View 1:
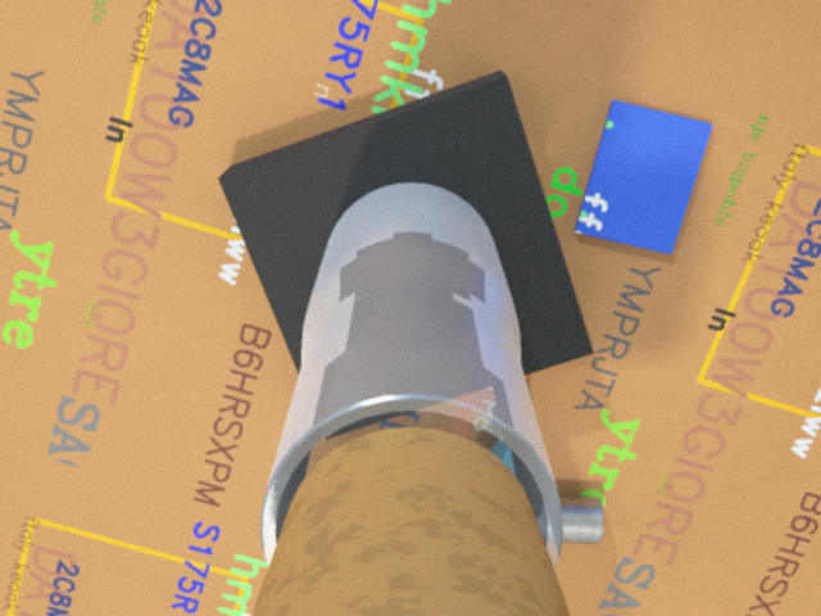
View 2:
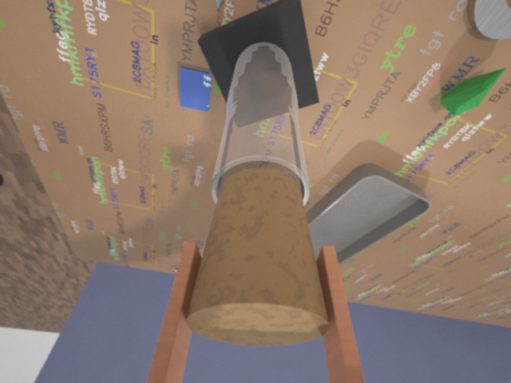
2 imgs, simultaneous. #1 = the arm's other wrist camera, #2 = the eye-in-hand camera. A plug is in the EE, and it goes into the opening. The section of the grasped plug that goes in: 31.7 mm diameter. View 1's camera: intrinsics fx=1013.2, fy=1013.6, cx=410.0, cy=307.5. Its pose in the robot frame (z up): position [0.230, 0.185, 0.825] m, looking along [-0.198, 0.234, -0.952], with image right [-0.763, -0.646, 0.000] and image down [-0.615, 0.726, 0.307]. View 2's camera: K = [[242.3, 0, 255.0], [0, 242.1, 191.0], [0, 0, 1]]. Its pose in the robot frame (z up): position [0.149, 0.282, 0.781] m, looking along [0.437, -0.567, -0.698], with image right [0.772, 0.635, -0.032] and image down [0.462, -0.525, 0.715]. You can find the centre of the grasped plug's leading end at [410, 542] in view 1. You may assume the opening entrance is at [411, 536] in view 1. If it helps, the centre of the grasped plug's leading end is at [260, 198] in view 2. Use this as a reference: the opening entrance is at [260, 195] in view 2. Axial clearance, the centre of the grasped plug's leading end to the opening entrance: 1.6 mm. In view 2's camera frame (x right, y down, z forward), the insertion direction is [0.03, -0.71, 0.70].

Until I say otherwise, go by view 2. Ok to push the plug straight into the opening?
Yes. It's lined up and straight, so guide it straight in.
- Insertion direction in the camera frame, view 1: [0.00, -0.31, 0.95]
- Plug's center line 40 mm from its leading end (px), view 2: [257, 319]
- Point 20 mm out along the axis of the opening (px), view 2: [258, 242]
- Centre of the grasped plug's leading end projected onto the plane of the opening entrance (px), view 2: [260, 195]
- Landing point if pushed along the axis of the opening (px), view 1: [410, 535]
